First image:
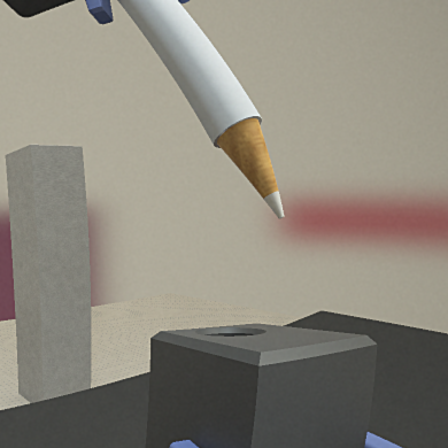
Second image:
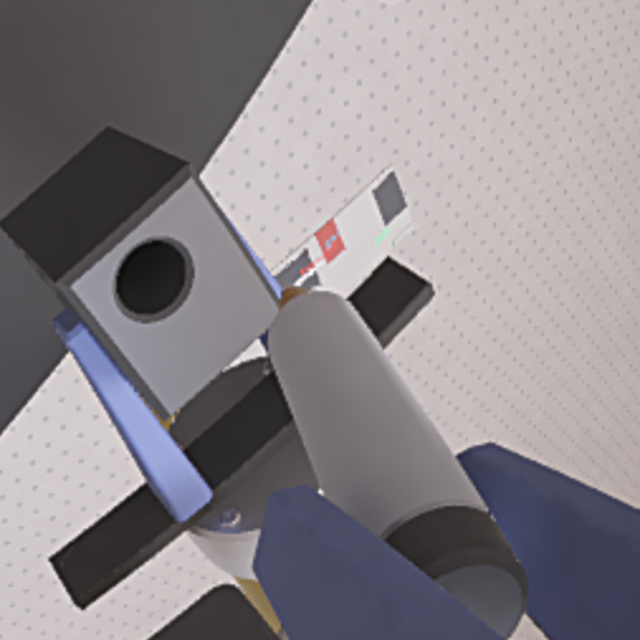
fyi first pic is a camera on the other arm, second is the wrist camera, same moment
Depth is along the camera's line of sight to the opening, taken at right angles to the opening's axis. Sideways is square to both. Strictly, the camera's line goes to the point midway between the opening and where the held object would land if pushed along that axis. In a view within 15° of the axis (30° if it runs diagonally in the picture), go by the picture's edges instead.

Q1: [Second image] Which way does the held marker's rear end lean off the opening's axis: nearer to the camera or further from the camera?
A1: Nearer
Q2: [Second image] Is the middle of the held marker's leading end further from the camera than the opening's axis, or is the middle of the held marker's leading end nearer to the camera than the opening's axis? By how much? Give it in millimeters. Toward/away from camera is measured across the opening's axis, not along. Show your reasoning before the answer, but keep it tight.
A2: The second image: leading end at (286, 287), opening at (154, 280)
The first image: leading end at (281, 217), opening at (230, 331)
Let g be the gap along the axis, d the offset away from the second image's camera, and s the offset downward in the second image
s ≈ -11.8 mm
In the second image it looks 18.8 mm out along the axis: 0.52 g + 0.85 d + 0.05 s = 18.8
In the first image it looks 24.9 mm out along the axis: 0.99 g - 0.07 d - 0.09 s = 24.9
Solving: g = 24.6 mm, d = 7.7 mm
Final answer: 7.7 mm further
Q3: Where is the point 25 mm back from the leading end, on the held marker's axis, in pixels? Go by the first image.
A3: (232, 123)
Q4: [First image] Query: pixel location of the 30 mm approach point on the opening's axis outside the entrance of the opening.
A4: (224, 193)
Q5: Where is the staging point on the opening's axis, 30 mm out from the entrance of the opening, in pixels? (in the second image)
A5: (230, 340)
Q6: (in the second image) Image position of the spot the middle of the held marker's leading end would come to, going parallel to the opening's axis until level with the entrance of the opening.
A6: (218, 246)
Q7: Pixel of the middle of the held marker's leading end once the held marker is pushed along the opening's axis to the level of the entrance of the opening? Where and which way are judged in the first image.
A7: (285, 328)
